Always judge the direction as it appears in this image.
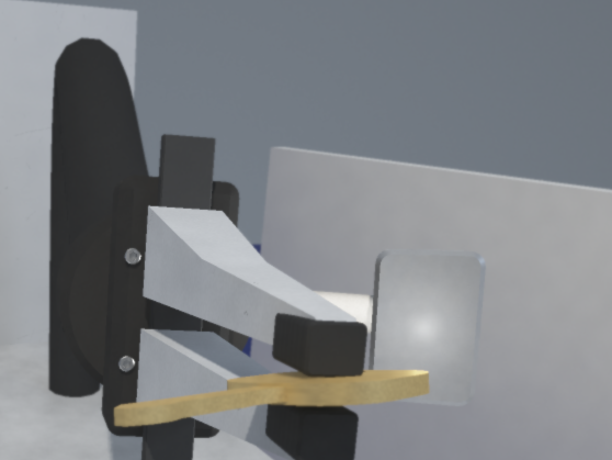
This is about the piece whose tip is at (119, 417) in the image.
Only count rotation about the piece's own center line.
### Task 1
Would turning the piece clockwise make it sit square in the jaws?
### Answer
yes

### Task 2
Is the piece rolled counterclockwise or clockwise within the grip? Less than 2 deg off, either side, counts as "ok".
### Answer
counterclockwise
